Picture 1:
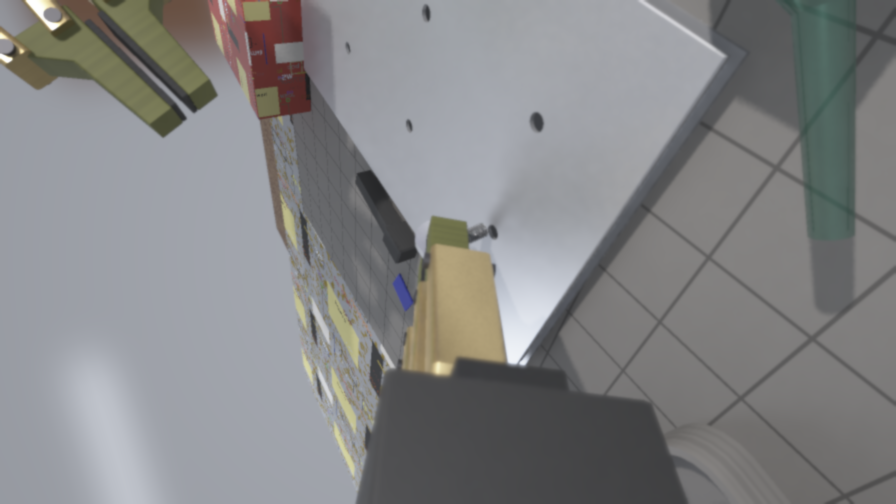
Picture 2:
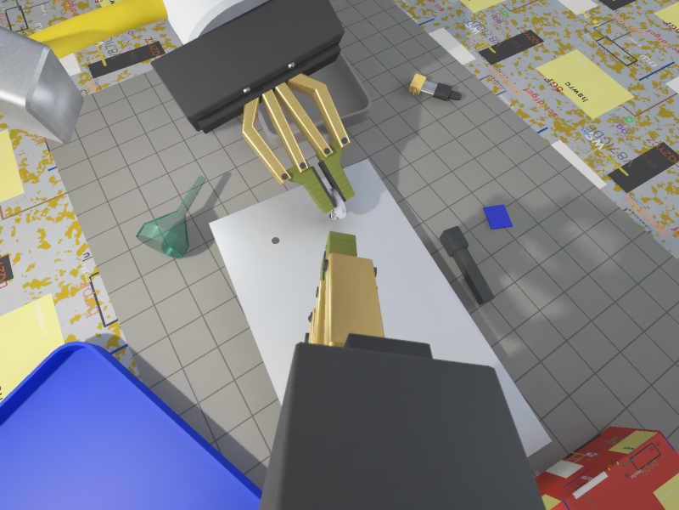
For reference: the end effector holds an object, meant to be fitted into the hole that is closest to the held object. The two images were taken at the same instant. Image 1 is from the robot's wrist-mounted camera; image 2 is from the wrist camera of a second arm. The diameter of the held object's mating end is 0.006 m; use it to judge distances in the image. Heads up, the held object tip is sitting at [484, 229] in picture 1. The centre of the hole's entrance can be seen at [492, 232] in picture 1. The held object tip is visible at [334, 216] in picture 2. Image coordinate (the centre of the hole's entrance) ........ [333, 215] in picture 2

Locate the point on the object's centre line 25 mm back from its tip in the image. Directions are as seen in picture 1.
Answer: [428, 254]
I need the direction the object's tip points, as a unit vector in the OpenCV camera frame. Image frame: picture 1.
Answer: [0.85, -0.38, 0.37]
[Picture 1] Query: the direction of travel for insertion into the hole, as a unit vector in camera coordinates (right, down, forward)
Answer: [0.84, -0.29, 0.45]
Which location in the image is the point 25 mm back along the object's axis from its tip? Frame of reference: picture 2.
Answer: [337, 198]
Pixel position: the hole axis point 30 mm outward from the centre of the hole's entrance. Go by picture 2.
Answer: [332, 195]
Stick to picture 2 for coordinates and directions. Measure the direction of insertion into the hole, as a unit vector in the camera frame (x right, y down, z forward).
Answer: [-0.01, 0.39, 0.92]
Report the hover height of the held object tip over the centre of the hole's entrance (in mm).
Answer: 2 mm
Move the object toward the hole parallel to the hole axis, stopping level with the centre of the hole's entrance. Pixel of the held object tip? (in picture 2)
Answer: [334, 218]
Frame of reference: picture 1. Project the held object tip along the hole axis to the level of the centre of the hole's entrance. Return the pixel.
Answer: [488, 227]
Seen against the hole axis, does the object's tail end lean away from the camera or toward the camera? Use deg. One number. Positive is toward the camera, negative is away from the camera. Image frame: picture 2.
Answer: -3.8
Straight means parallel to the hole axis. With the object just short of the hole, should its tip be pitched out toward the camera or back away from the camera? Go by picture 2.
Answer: Back away from the camera
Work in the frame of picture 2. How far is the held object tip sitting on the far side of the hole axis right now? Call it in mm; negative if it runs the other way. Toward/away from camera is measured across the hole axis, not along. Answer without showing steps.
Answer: -2
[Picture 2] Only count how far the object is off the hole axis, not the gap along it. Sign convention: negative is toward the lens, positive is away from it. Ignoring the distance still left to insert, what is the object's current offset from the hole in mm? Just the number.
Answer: -2
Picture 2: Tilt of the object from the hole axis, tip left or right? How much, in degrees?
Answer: left, 5.6 degrees
